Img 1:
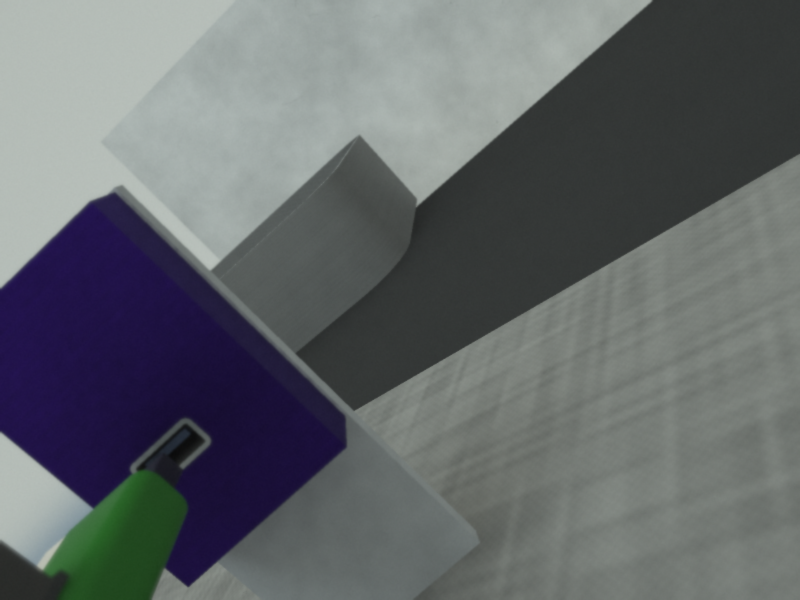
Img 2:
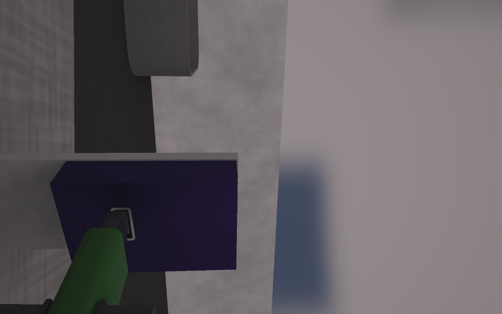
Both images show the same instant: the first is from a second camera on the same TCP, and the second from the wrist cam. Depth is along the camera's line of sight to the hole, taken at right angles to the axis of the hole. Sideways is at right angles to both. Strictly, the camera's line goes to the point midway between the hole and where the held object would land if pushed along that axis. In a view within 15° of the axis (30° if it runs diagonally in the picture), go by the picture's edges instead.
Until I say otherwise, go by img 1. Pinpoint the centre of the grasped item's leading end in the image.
(148, 483)
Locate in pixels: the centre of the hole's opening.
(170, 454)
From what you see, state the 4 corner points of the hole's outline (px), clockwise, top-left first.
(134, 469), (185, 422), (206, 440), (155, 487)
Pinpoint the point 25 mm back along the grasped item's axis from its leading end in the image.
(98, 576)
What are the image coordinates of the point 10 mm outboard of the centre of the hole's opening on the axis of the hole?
(157, 483)
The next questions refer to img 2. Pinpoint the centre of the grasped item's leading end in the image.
(117, 225)
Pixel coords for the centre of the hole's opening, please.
(123, 224)
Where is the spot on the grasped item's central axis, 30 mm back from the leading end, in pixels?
(89, 302)
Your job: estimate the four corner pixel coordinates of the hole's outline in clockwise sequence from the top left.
(113, 209), (128, 209), (132, 238), (118, 238)
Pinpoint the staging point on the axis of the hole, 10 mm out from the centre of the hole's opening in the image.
(115, 245)
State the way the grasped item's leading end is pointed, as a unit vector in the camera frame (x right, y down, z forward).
[-0.08, -0.47, 0.88]
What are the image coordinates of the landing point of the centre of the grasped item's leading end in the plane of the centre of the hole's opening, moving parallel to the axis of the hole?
(121, 215)
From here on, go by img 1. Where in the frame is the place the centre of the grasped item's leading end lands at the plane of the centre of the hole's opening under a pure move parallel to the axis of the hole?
(155, 469)
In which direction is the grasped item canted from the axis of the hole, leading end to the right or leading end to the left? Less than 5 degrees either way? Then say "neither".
neither
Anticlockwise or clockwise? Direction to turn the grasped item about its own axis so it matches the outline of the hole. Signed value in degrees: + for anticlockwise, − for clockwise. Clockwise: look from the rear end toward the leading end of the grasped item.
0
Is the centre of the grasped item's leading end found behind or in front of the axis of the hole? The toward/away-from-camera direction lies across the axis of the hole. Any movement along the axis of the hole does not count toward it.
Behind
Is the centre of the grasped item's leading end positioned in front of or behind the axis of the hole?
Behind
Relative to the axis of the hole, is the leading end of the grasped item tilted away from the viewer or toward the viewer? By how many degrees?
Toward, 1 degree
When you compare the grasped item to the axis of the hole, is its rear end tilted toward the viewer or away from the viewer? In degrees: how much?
Away, 1 degree
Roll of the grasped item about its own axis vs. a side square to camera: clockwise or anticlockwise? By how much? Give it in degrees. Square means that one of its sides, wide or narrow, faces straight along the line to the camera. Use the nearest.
Clockwise, 18 degrees
